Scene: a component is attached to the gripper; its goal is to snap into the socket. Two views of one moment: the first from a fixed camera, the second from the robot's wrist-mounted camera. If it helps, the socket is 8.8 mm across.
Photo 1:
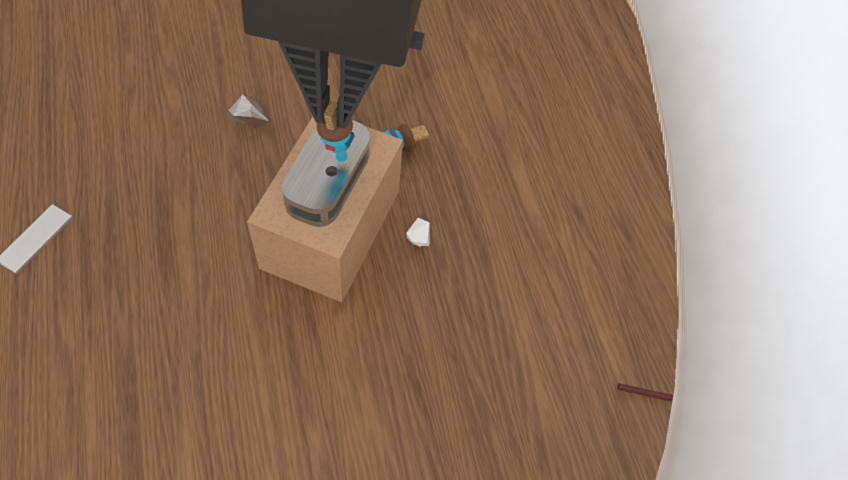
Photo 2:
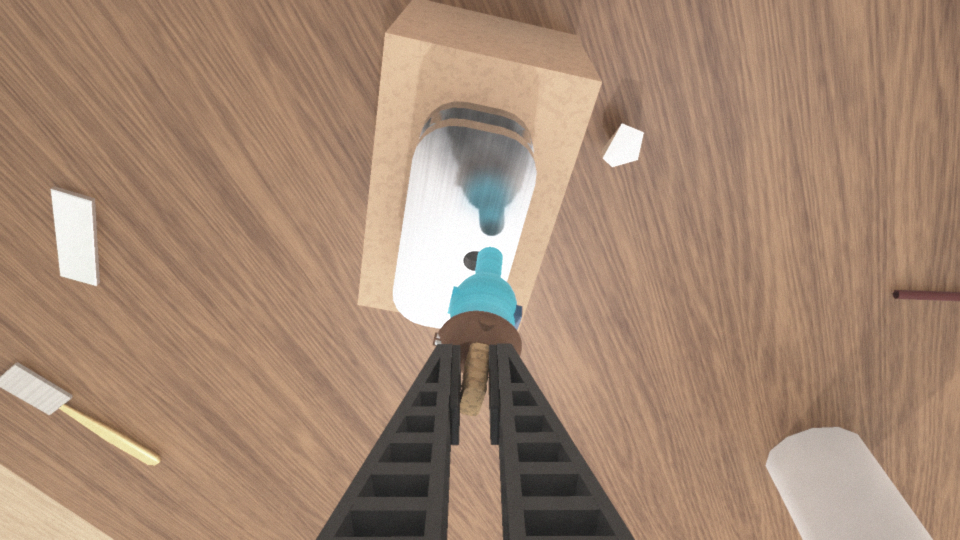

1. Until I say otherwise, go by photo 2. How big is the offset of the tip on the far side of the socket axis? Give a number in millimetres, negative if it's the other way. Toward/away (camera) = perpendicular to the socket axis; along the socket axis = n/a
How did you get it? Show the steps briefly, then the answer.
Photo 2: tip at (490, 255), socket at (475, 261)
Photo 1: tip at (341, 157), socket at (331, 171)
Let g be the gap along the axis, d the offset away from photo 2's camera, and s the offset to the right in photo 2
s ≈ 5.1 mm
In photo 2 it looks -2.0 mm out along the axis: 0.56 g + 0.83 d - 0.02 s = -2.0
In photo 1 it looks 9.2 mm out along the axis: 0.57 g - 0.78 d - 0.26 s = 9.2
Solving: g = 8.0 mm, d = -7.7 mm
Answer: -7.7

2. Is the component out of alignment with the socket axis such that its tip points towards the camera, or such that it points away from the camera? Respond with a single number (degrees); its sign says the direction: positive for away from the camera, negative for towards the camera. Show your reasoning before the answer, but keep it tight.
Tip at (490, 255)
50 mm back along its center line: (474, 377)
If it were straight, that would be at (488, 364)
The difference has a component of 14.6 px away from the camera
At about 2.81 px/mm, that's 14.6 / 2.81 = 5.2 mm
Its tail end leans asin(5.2 / 50) = 6° that way, so its tip points towards the camera
Answer: -6

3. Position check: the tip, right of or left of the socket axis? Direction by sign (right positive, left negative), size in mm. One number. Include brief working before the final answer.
Tip at (490, 255), socket at (475, 261)
Gap along the axis ≈ 8.0 mm
Pushed straight in, it lands at (490, 243)
Its miss has a component of 14.8 px right
Scale that way ≈ 2.92 px/mm
Offset = 14.8 / 2.92 = 5.1 mm
Answer: 5.1

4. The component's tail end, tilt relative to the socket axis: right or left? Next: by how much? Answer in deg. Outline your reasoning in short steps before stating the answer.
Tip at (490, 255)
50 mm back along its center line: (474, 377)
If it were straight, that would be at (488, 364)
The difference has a component of 12.5 px left
At about 3.94 px/mm, that's 12.5 / 3.94 = 3.2 mm
Its tail end leans asin(3.2 / 50) = 4° that way, so its tip points right
Answer: 4° left
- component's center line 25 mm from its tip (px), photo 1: (337, 137)
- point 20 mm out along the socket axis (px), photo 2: (473, 296)
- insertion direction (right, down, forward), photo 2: [0.04, -0.57, 0.82]
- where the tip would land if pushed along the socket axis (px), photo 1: (341, 163)

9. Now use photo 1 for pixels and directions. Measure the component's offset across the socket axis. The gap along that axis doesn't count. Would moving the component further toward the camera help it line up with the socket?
Yes

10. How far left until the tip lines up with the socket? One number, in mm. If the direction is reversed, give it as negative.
7.2

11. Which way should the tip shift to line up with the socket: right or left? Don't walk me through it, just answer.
left
